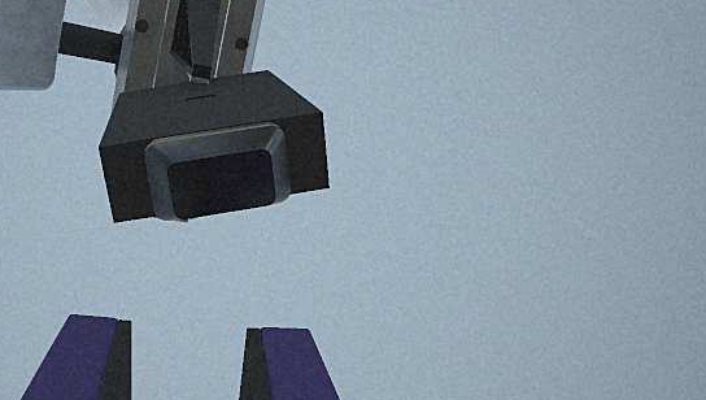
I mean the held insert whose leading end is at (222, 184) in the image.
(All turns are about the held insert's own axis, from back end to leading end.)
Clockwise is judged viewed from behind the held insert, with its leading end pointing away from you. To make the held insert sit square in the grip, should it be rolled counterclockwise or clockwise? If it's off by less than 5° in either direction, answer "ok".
counterclockwise
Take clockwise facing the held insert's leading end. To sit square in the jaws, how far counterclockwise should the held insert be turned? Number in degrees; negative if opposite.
-19
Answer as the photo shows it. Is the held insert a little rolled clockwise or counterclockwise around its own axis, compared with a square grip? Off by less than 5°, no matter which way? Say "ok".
counterclockwise
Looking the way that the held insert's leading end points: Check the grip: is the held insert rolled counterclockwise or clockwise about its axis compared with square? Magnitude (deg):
clockwise, 19°
